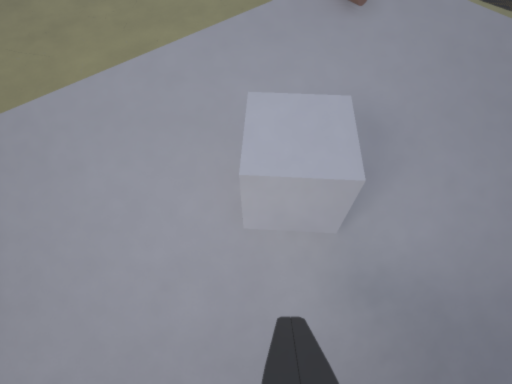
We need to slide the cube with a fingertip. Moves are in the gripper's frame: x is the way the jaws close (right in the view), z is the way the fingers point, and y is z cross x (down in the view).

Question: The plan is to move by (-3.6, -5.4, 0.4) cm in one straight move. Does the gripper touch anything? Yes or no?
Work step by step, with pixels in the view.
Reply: Path of the gripper's tip: (289, 324) to (157, 141)
Height above the table: 3.5 cm to 7.3 cm
Nothing is in the way.
Answer: No

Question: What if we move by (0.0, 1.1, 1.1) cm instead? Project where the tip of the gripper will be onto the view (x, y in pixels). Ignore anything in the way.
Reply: (284, 326)

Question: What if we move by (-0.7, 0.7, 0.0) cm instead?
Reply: (267, 342)
